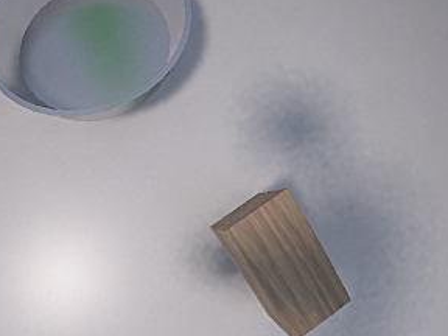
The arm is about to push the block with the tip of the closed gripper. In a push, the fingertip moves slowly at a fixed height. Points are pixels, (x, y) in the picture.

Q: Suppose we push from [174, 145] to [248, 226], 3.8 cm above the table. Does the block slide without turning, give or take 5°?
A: Yes
